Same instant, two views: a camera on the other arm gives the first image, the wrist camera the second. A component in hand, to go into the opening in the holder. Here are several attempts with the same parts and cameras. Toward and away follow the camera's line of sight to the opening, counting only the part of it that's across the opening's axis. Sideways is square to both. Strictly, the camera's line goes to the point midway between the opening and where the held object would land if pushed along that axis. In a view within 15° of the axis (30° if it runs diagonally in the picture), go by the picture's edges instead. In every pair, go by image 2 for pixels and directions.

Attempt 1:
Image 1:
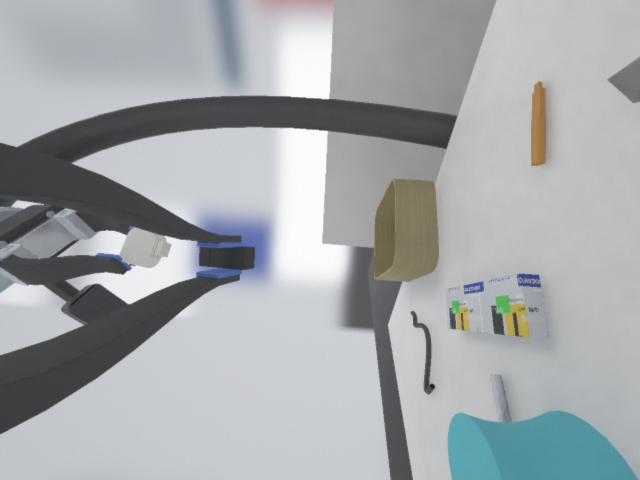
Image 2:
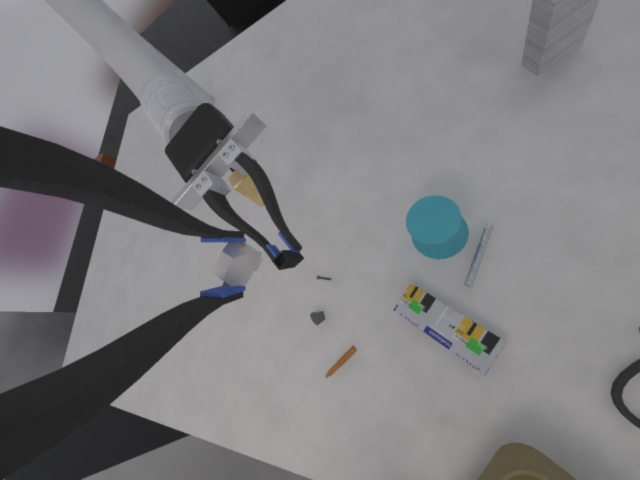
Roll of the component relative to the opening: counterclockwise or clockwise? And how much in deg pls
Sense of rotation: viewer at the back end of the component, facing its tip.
Counterclockwise, 19 deg

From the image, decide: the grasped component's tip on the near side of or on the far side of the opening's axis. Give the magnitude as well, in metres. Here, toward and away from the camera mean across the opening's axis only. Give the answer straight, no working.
Far side, 0.0021 m

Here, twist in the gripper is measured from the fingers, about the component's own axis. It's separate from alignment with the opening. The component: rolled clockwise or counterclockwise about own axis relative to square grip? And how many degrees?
Clockwise, 28 deg

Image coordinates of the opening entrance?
(280, 260)

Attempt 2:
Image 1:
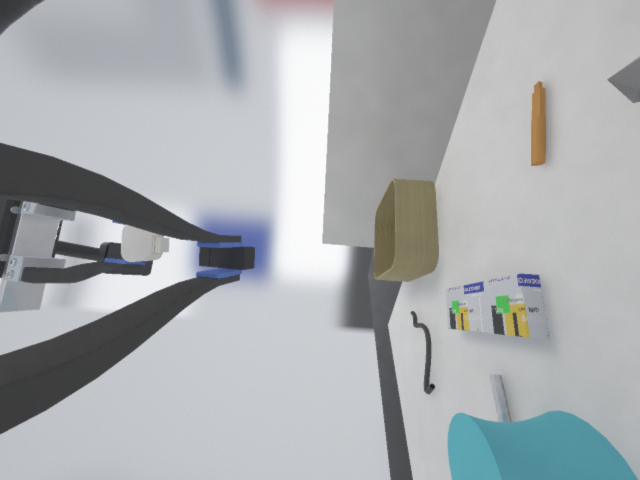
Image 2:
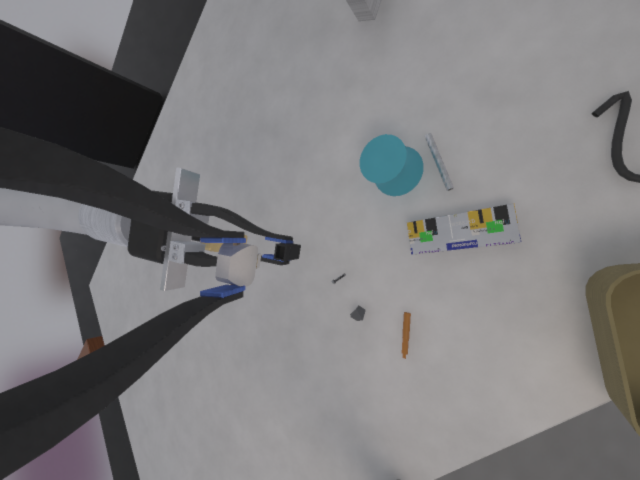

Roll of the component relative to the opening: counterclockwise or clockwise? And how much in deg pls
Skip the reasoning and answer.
0 deg

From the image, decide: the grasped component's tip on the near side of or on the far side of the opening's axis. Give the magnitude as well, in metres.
Far side, 0.0038 m

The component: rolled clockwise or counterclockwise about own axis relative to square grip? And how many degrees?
Clockwise, 9 deg

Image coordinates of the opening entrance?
(280, 252)

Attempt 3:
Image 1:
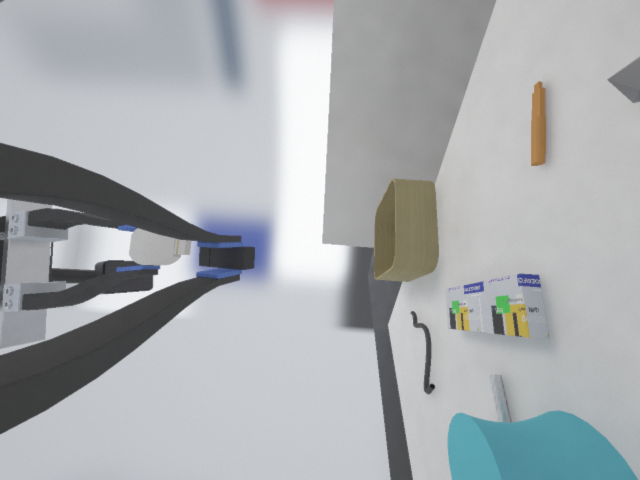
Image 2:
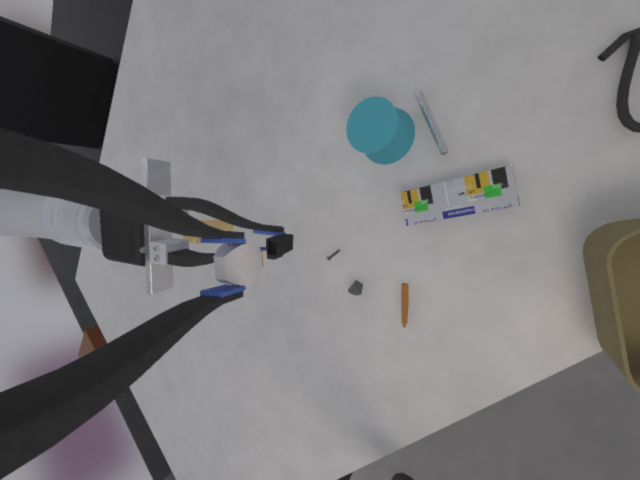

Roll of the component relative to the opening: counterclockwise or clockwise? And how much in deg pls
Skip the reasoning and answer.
Counterclockwise, 7 deg

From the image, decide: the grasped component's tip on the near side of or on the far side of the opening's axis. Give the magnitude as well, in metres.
Far side, 0.0021 m

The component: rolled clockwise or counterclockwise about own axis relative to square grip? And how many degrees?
0 deg

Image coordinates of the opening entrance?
(272, 247)
